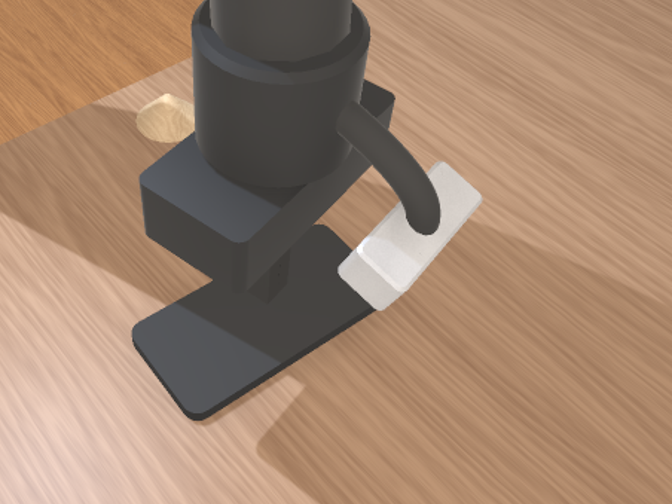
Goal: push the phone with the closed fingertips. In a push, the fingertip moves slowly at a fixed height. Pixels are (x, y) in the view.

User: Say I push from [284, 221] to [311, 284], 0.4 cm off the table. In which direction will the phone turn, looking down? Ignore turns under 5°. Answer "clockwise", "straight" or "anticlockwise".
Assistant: clockwise
